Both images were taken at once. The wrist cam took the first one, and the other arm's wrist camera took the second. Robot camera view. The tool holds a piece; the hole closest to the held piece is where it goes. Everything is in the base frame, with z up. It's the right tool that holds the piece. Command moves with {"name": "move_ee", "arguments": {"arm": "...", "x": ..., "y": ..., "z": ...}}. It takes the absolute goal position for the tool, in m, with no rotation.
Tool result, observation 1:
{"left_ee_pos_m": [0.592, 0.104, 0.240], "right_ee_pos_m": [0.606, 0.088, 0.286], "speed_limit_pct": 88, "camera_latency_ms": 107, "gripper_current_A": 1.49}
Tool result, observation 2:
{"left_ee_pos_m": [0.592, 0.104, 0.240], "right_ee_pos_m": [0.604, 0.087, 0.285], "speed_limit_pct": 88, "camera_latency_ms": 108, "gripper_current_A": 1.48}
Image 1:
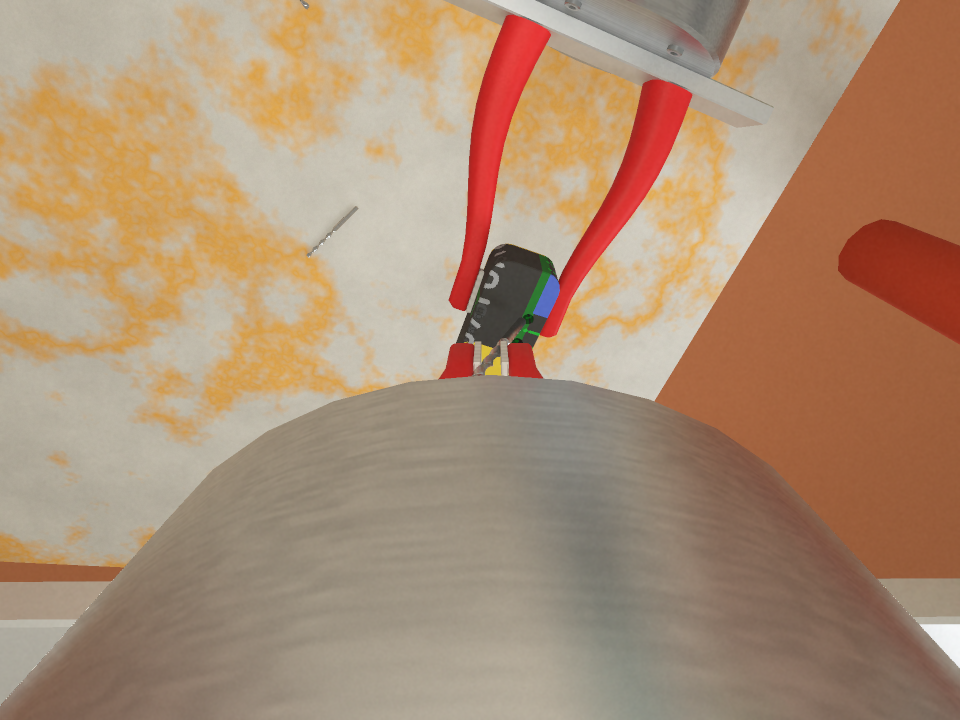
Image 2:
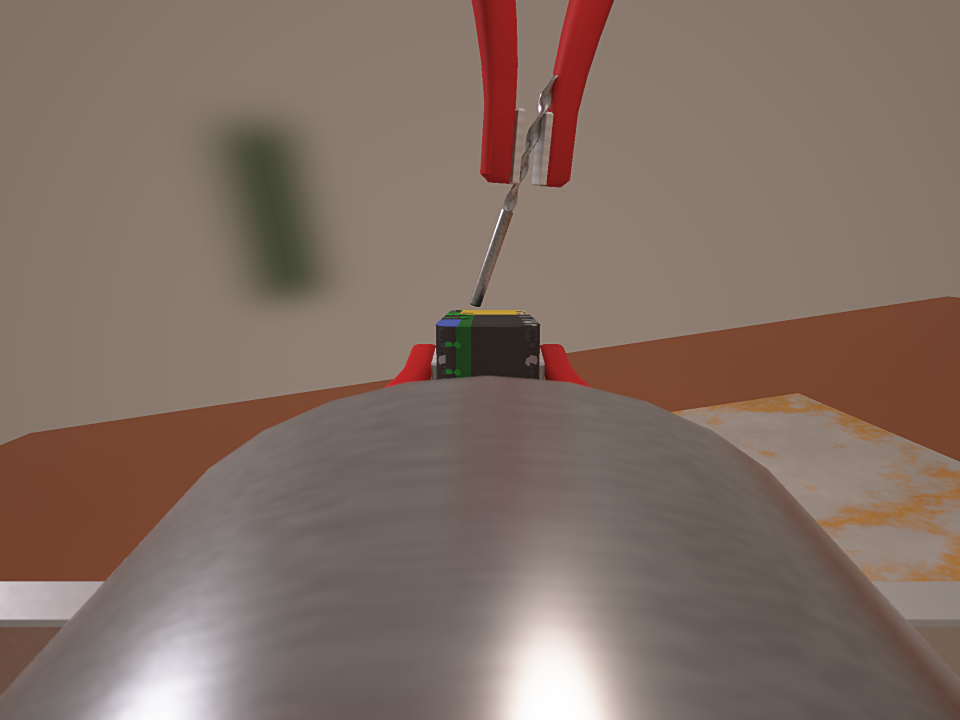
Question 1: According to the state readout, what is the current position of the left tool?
[0.592, 0.104, 0.240]
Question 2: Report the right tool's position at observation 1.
[0.606, 0.088, 0.286]
